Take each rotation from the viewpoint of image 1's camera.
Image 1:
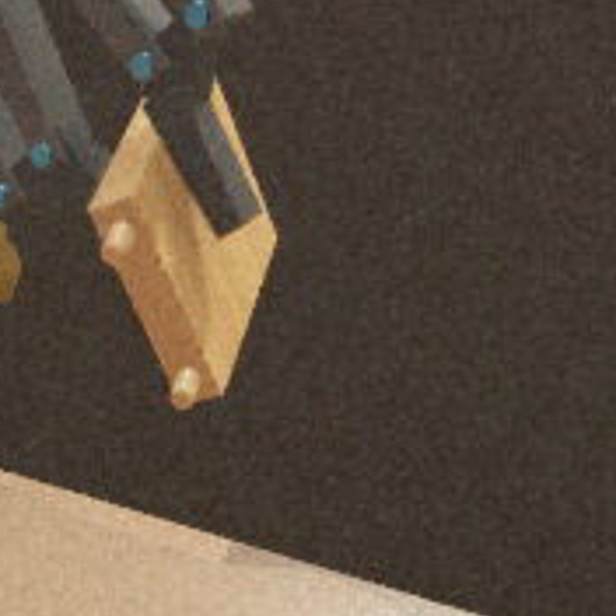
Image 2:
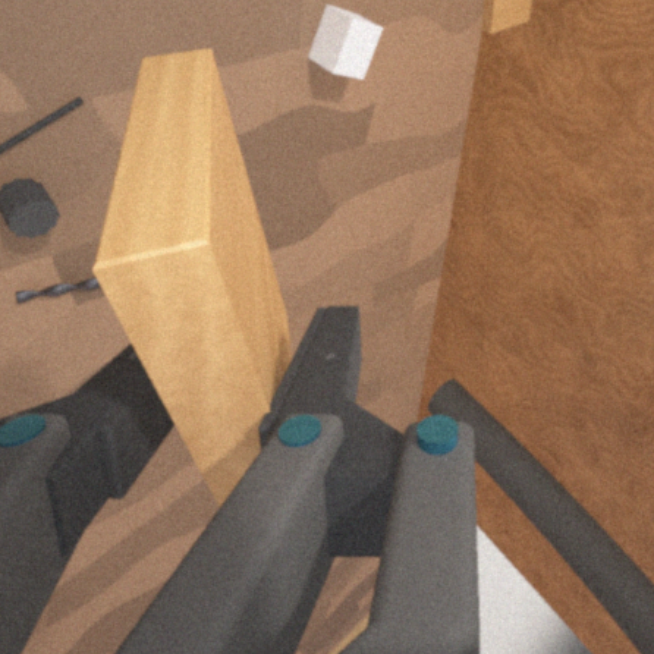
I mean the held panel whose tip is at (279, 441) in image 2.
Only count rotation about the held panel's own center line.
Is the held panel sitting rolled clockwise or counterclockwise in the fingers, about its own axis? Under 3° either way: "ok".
Clockwise
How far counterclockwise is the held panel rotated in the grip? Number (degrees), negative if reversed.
-19
